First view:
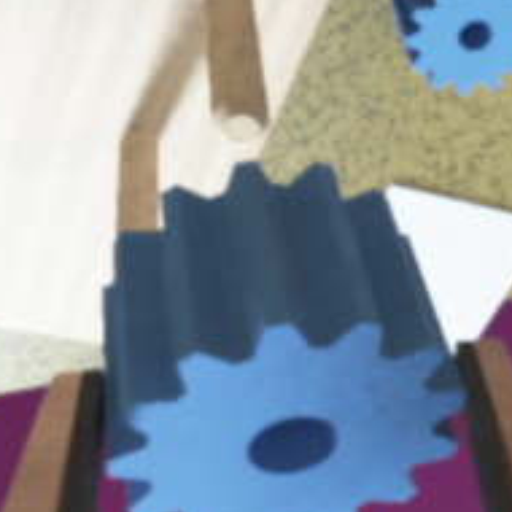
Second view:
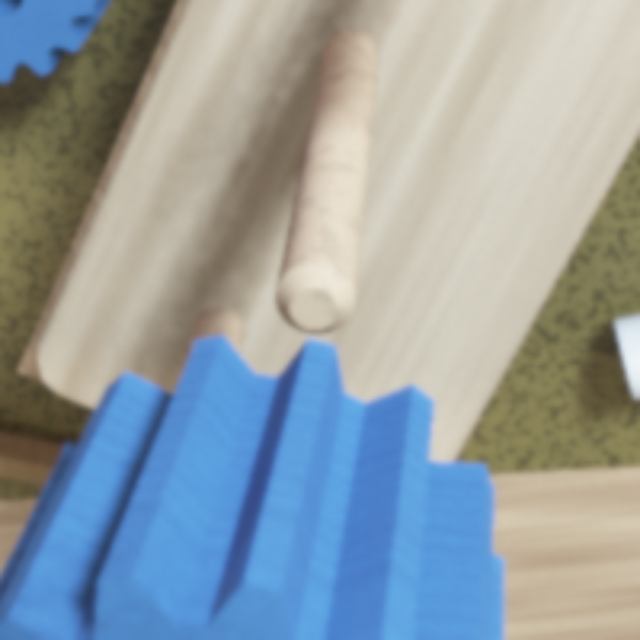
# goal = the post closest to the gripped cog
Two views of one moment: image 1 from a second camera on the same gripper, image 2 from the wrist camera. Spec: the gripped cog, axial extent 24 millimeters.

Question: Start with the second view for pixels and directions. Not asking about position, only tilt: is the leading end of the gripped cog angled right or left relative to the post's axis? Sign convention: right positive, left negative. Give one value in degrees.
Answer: 3.8

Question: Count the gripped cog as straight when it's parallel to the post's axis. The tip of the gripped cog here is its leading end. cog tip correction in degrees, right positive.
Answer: -3.8

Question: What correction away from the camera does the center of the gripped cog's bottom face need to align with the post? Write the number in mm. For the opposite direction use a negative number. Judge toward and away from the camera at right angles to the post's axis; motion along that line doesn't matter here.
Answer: 0

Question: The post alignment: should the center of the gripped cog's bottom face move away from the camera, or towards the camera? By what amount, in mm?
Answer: 0 mm

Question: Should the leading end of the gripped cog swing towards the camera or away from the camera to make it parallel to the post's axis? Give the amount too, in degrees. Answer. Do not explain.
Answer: 0.9° towards
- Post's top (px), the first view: [241, 130]
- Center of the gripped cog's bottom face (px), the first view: [260, 278]
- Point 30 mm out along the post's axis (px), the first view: [257, 279]
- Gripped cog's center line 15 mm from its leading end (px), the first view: [279, 377]
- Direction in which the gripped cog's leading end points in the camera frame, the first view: [-0.21, -0.63, 0.75]
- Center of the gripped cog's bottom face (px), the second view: [275, 534]
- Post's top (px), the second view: [313, 309]
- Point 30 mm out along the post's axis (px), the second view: [280, 531]
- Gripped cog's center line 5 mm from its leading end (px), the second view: [263, 583]
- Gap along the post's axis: 30 mm
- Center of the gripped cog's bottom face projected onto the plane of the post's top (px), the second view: [310, 310]
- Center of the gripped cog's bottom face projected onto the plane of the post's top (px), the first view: [244, 129]

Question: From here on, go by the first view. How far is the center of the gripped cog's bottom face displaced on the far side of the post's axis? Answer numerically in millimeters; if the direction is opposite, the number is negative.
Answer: 0
